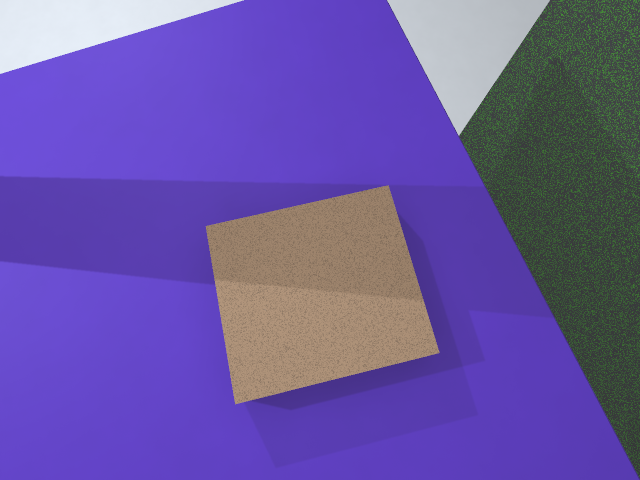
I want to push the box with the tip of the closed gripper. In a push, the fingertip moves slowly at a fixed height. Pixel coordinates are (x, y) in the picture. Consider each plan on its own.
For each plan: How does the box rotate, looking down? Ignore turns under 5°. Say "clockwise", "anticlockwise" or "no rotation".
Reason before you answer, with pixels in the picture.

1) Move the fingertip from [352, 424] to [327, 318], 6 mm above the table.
Center of mass: [317, 288]
Looking along the push, its line passes 2 mm right of the center of mass.
That leaves almost no lever to turn it.
Answer: no rotation

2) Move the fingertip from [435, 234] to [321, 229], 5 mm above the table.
Center of mass: [317, 288]
Looking along the push, its line passes 51 mm right of the center of mass.
Pushing on the right turns it counterclockwise.
Answer: anticlockwise

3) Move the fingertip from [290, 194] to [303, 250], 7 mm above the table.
Center of mass: [317, 288]
Looking along the push, its line passes 4 mm right of the center of mass.
That leaves almost no lever to turn it.
Answer: no rotation
